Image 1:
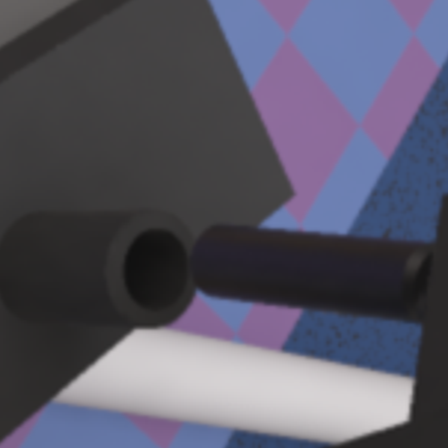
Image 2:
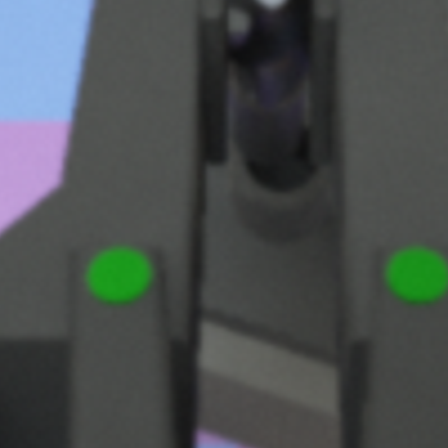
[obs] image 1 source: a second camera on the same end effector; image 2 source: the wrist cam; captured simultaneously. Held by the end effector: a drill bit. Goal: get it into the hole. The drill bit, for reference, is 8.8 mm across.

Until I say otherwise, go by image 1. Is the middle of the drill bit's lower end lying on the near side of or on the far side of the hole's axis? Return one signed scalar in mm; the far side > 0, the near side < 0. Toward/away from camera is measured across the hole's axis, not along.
-1.6
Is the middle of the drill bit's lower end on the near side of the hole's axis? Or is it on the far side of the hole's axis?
Near side
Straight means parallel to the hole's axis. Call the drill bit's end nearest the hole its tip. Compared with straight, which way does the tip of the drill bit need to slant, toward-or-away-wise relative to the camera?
Toward the camera
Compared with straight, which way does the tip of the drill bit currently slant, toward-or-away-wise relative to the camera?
Away from the camera
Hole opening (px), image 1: [156, 269]
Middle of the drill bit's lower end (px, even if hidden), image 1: [215, 260]
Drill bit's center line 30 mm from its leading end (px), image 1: [398, 280]
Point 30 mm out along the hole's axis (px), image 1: [335, 272]
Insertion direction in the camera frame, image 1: [-0.82, 0.03, 0.58]
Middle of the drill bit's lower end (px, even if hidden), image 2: [266, 131]
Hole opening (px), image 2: [281, 154]
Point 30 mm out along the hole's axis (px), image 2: [283, 91]
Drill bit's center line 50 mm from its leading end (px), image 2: [268, 38]
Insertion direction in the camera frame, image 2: [0.00, 0.40, 0.92]
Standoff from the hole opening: 12.2 mm
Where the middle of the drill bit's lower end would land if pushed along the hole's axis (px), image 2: [266, 155]
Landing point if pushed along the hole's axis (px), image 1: [146, 259]
